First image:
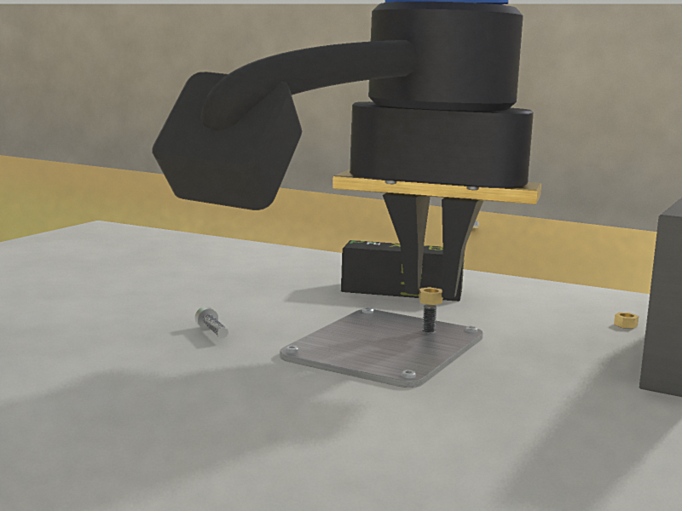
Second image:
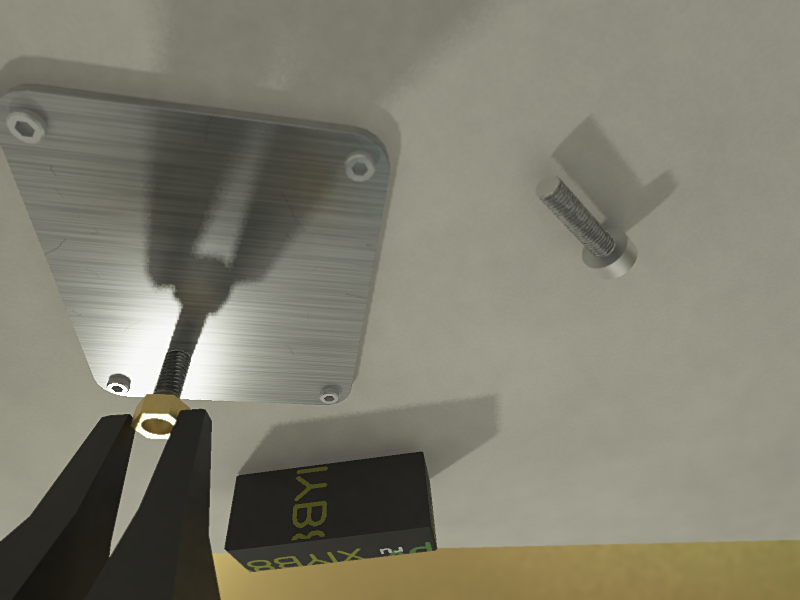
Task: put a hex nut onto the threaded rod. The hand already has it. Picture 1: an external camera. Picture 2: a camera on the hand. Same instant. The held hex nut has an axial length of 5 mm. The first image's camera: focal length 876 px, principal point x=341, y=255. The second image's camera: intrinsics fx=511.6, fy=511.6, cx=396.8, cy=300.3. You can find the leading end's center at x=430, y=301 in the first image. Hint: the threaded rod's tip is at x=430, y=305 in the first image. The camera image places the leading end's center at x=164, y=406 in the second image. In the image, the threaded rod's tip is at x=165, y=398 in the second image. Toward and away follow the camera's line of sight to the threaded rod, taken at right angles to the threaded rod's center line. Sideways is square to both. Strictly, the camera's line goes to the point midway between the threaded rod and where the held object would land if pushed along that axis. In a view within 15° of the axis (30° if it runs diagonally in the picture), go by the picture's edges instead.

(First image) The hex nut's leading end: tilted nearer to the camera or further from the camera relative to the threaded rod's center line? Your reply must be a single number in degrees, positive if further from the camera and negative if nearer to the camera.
0.0

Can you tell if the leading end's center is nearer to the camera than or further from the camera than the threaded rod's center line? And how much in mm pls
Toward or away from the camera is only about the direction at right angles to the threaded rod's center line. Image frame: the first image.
Further, 0.2 mm
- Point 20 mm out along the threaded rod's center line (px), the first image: x=432, y=261
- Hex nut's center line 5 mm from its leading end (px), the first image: x=431, y=290
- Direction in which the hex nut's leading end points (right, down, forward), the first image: [-0.03, 0.97, 0.22]
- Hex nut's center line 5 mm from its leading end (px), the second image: x=157, y=426
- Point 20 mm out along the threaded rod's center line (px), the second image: x=138, y=486
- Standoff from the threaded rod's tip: 1.8 mm
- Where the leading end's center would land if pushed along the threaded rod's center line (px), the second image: x=166, y=399
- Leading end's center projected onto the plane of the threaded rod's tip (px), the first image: x=430, y=305

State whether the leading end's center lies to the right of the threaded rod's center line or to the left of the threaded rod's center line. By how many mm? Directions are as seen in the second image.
Right, 0.1 mm
